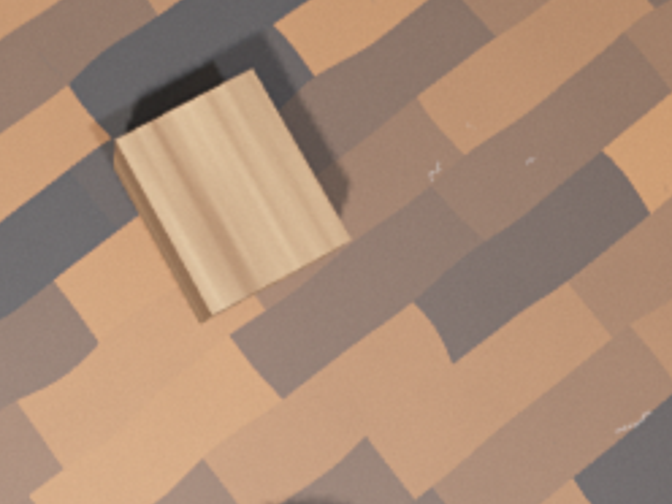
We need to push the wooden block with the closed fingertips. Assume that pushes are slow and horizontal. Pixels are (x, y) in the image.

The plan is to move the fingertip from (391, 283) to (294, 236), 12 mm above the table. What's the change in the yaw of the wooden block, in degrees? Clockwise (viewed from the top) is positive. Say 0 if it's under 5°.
0
